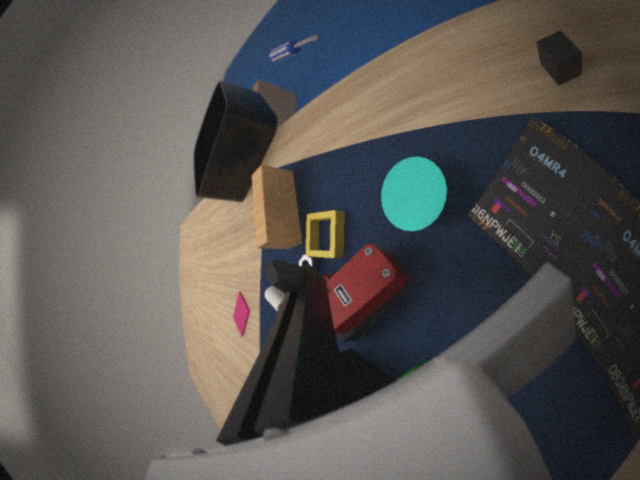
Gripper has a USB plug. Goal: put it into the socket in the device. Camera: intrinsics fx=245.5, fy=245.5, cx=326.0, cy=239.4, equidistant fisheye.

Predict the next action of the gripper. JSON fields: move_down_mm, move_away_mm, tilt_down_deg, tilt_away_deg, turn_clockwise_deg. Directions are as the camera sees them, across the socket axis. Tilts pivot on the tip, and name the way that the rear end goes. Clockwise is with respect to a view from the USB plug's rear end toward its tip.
{"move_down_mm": 3.3, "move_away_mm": -1.4, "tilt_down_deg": -2, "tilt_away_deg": 1, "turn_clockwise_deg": -4}
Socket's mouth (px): [342, 294]
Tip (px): [324, 284]
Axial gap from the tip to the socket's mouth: 20 mm
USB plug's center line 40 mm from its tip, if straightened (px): [273, 270]
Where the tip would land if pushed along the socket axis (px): [342, 289]
